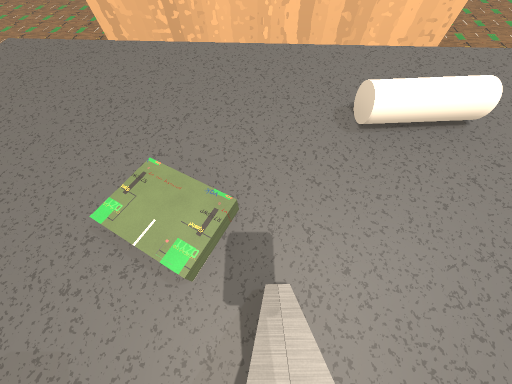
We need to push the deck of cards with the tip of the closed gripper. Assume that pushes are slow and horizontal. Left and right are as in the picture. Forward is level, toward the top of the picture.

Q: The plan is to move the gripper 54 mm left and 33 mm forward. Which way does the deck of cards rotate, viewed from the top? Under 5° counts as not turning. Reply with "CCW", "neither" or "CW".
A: neither

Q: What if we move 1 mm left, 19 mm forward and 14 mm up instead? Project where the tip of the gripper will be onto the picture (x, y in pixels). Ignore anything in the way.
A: (275, 255)

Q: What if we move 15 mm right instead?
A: (301, 290)
